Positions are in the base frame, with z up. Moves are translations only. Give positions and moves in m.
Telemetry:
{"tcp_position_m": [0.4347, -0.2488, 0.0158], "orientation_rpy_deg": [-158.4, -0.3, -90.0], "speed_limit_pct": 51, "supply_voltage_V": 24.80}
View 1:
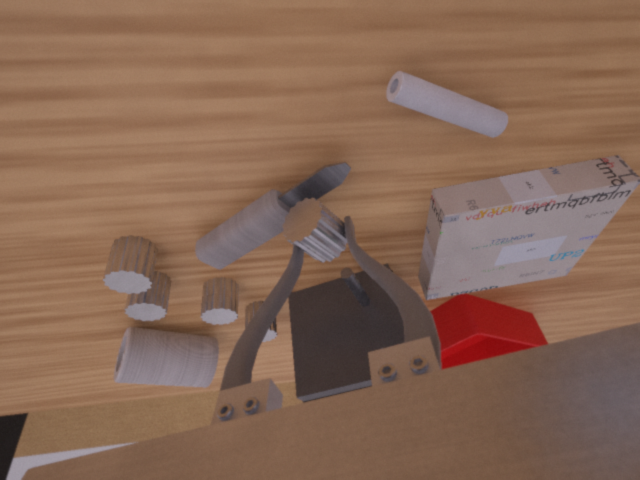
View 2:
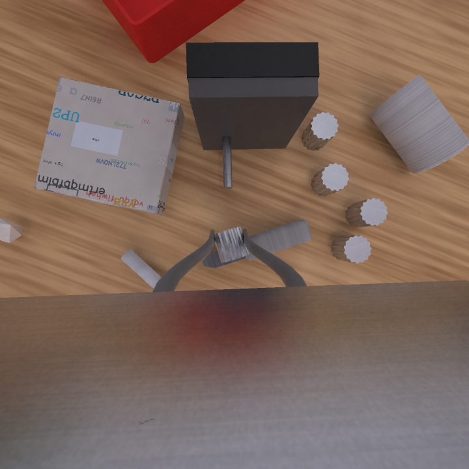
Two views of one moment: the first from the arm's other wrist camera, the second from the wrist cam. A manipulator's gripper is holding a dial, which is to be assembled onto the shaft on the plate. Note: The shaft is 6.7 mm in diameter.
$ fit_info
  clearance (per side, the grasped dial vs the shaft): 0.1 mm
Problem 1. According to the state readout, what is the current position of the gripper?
[0.4347, -0.2488, 0.0158]
